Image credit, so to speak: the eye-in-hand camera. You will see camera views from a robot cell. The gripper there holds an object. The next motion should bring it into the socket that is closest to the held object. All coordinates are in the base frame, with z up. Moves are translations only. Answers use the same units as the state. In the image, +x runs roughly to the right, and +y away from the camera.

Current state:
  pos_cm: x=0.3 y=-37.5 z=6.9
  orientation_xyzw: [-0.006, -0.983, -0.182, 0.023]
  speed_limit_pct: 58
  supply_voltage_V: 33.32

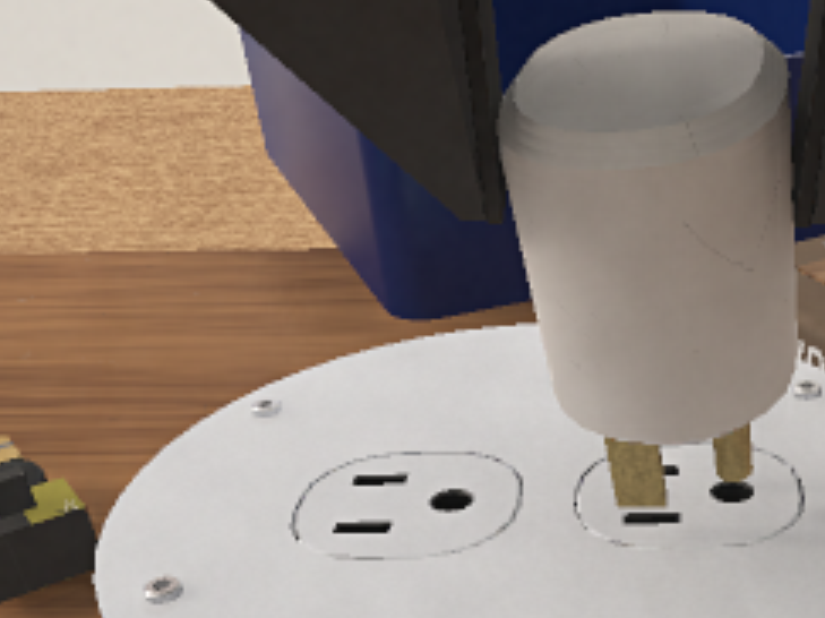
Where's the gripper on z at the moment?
6.9
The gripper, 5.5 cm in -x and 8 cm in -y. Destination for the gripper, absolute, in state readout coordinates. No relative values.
x=-5.2 y=-45.5 z=6.9
